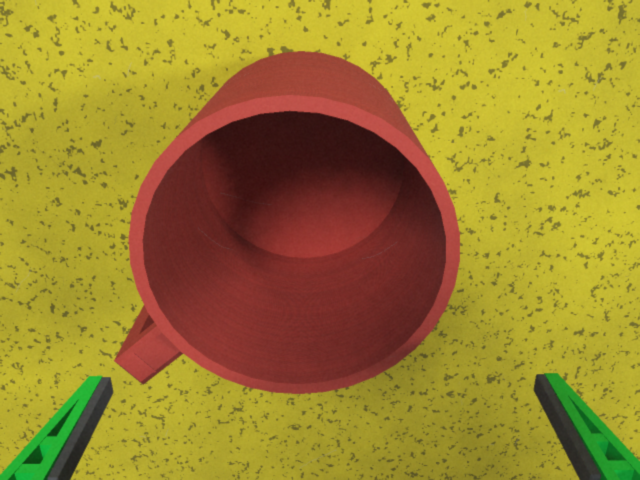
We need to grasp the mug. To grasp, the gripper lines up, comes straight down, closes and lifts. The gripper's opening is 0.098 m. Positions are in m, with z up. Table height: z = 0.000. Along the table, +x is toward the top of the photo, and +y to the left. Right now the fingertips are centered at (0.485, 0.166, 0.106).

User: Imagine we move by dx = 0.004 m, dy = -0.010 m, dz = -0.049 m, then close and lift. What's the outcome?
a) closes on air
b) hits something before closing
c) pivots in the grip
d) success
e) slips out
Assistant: b
